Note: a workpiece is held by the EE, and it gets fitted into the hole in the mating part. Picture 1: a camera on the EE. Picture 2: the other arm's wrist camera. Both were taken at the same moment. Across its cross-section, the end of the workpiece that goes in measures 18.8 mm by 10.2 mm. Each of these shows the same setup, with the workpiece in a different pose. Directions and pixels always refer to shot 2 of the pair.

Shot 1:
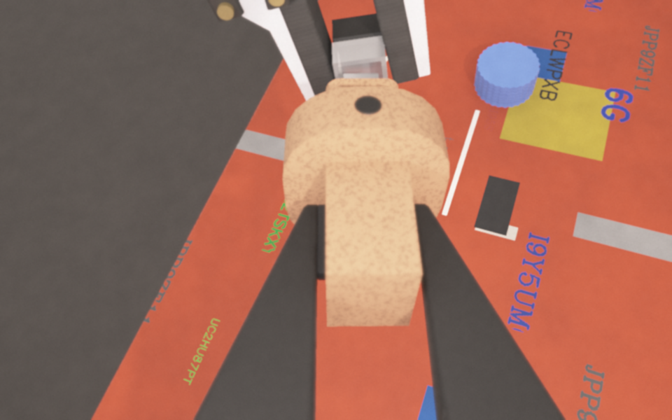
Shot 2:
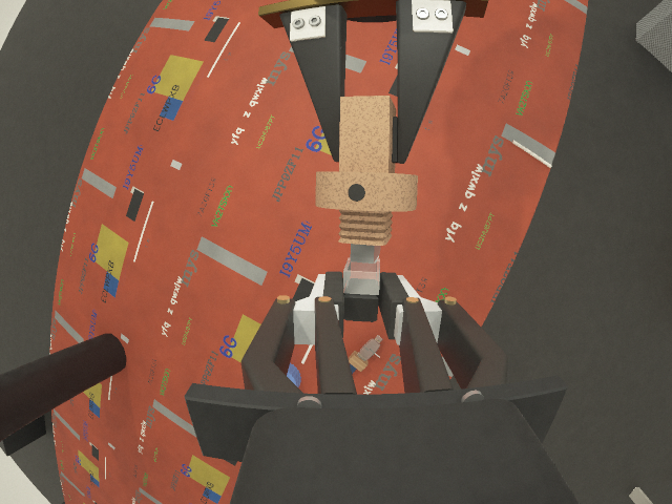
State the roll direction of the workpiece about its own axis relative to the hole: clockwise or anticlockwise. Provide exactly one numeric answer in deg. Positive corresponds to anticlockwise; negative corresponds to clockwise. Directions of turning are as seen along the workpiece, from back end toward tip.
-9
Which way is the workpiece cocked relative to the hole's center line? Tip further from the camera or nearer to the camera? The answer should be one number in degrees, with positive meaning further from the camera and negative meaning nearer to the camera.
0
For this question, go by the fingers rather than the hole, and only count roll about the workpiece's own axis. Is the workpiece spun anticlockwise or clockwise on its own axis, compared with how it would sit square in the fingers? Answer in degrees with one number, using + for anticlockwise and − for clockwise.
0
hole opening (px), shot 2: [363, 264]

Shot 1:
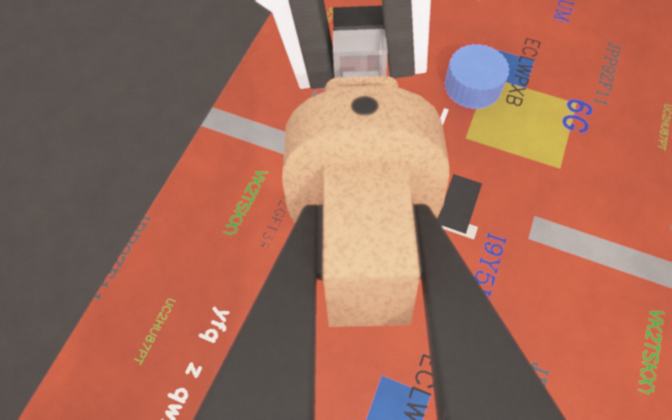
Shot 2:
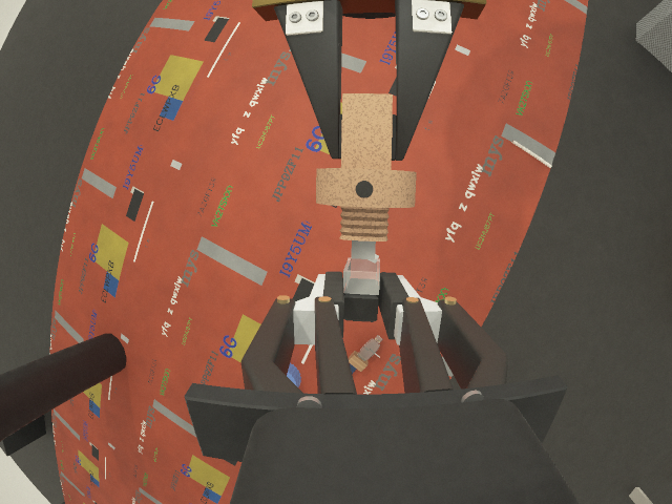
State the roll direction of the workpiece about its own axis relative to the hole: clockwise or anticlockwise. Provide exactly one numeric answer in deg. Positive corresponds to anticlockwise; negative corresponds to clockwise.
0
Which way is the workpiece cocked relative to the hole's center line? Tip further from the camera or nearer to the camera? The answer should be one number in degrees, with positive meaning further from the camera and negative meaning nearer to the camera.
0
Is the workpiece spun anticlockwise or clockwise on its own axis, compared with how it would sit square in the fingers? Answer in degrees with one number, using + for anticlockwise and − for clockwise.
+2
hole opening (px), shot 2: [363, 264]

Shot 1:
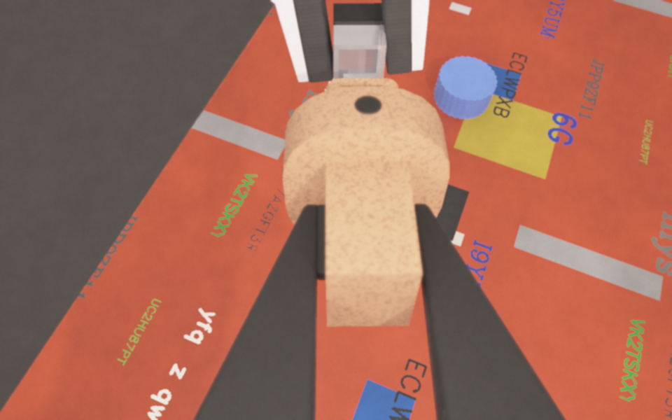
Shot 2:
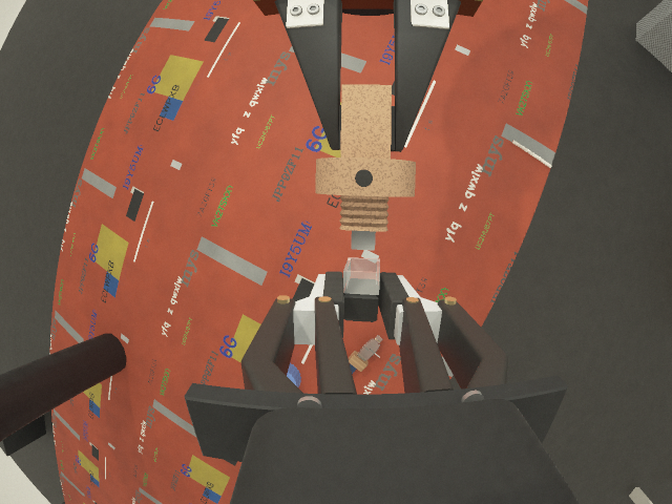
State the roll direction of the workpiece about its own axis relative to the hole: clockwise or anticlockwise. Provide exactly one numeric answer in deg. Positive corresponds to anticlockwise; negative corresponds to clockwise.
0
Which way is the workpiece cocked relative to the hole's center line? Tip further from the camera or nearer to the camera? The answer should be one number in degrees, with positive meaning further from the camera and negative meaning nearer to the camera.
0
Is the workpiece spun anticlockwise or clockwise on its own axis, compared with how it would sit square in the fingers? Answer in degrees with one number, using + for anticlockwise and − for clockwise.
0
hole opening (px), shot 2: [363, 264]

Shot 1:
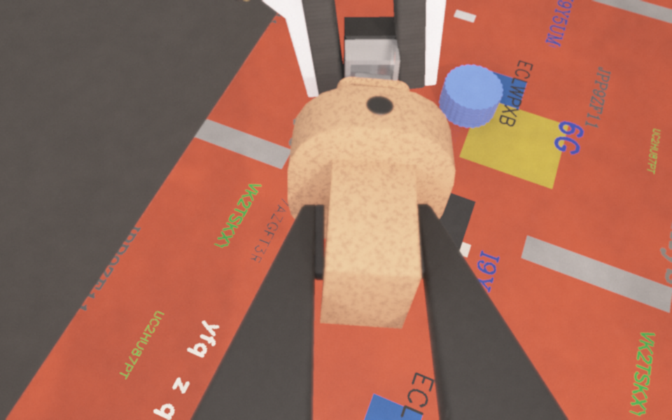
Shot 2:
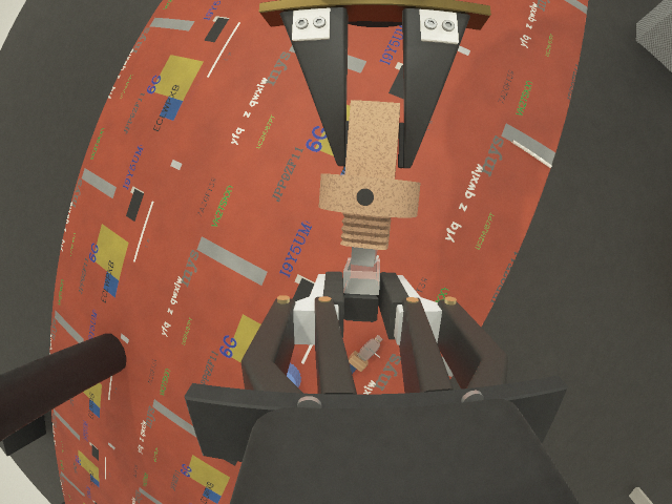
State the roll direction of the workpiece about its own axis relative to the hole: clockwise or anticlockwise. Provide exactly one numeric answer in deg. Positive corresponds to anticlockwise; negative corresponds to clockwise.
-4
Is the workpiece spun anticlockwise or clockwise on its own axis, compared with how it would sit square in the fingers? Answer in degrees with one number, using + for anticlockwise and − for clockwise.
-4
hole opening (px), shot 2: [363, 264]
